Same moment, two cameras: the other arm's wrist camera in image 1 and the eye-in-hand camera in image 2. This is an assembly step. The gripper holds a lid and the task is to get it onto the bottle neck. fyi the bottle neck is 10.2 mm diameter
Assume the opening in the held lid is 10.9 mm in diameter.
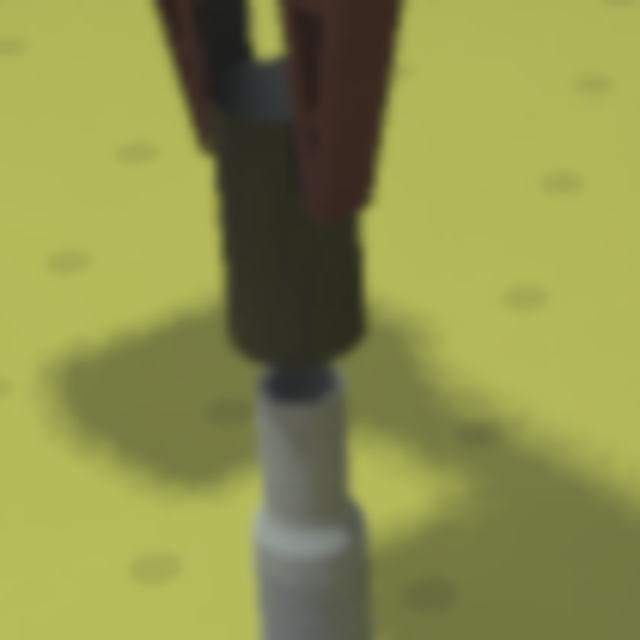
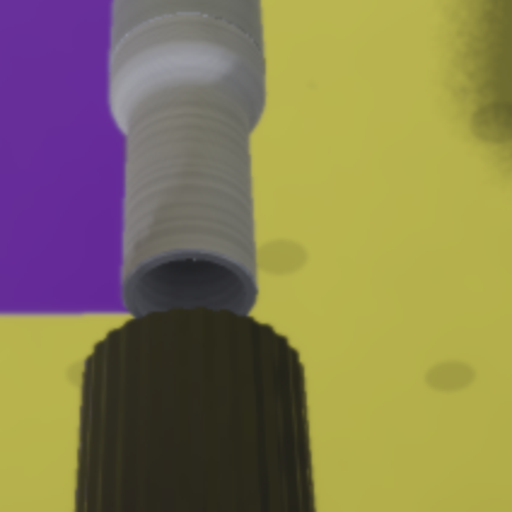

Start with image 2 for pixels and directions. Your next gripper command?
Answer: It's lined up and straight, so guide it straight on.
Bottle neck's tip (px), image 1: (299, 382)
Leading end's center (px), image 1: (297, 331)
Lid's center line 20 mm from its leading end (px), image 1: (287, 176)
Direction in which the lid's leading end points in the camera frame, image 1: [0.01, 0.87, 0.49]
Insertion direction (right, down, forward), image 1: [0.01, 0.87, 0.49]
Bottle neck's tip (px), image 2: (189, 295)
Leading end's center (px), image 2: (193, 377)
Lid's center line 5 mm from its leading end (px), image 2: (194, 442)
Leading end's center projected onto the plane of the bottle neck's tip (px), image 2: (192, 296)
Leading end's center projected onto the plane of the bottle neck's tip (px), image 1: (301, 381)
